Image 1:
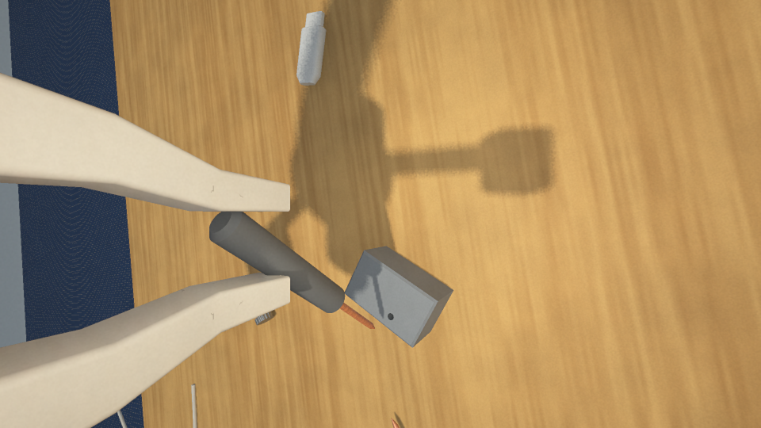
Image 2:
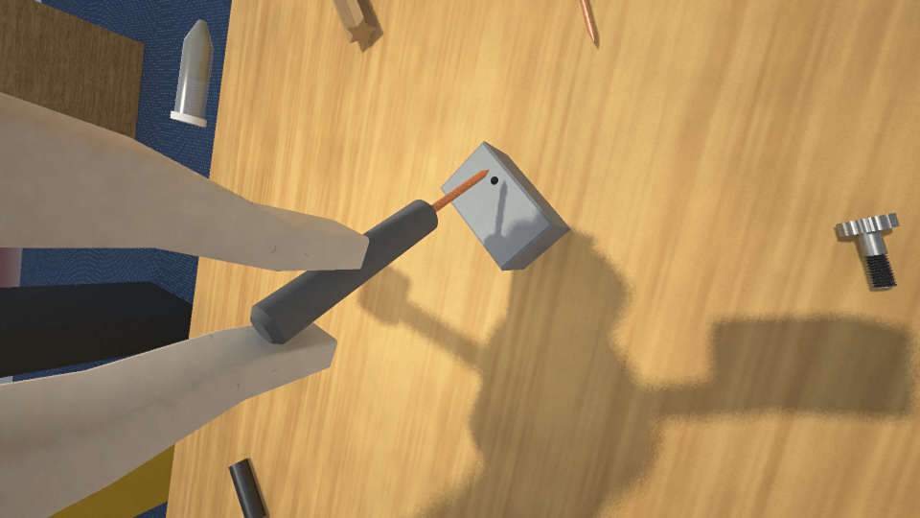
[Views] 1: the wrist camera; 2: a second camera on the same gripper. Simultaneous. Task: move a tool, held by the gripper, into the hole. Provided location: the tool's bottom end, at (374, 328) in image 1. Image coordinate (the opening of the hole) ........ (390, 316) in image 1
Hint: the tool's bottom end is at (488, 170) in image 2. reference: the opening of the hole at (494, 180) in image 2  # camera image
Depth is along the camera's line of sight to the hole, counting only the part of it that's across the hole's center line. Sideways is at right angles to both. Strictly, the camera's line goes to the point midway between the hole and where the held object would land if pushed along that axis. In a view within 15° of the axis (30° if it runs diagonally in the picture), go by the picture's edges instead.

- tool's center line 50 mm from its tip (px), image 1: (322, 292)
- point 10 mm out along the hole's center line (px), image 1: (381, 321)
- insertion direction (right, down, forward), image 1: [0.49, 0.00, 0.87]
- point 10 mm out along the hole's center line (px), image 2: (484, 176)
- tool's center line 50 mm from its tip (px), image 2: (408, 226)
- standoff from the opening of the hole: 13.3 mm
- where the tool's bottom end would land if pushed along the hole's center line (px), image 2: (501, 175)
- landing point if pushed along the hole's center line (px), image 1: (386, 321)
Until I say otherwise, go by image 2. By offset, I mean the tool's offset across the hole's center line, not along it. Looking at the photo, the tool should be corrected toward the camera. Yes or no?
No
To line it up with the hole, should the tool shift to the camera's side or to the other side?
the other side
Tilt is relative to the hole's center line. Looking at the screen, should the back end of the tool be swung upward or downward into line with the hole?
upward
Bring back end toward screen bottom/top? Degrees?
Toward screen top, 34°
